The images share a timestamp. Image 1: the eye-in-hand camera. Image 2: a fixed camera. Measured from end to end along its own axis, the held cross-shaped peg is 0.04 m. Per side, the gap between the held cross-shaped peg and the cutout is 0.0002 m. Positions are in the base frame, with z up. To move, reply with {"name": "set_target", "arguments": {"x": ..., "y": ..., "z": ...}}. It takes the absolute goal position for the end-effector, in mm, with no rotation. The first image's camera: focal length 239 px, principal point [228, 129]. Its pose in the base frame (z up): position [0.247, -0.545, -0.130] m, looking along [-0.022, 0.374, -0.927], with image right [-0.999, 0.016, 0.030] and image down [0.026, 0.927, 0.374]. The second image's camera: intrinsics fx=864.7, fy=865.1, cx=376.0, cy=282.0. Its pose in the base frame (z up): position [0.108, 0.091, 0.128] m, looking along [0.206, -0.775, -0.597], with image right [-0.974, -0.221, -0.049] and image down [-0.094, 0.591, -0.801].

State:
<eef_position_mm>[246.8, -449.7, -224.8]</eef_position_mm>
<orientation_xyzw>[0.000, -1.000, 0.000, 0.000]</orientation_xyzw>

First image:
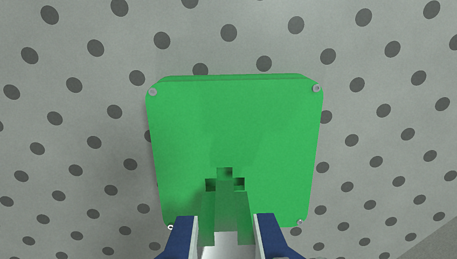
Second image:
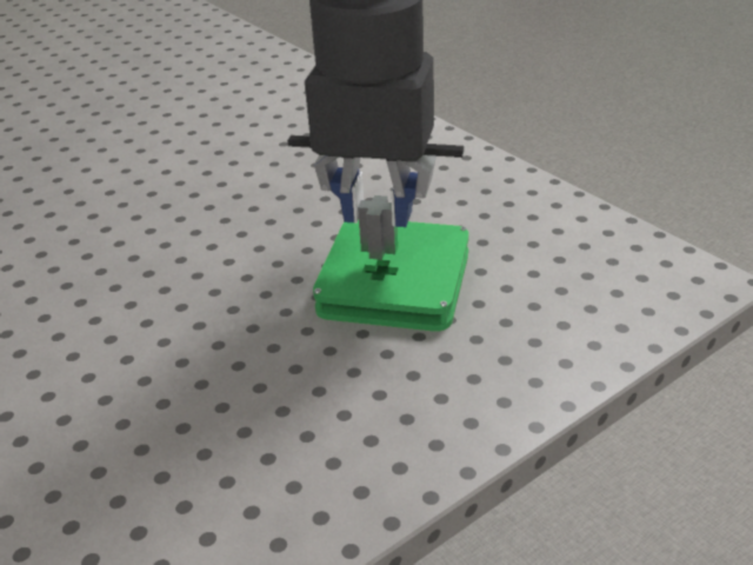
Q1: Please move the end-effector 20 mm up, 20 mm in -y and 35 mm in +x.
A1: {"name": "set_target", "arguments": {"x": 281.8, "y": -469.7, "z": -204.8}}
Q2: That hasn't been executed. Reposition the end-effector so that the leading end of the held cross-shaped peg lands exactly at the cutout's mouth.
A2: {"name": "set_target", "arguments": {"x": 246.6, "y": -447.7, "z": -243.2}}
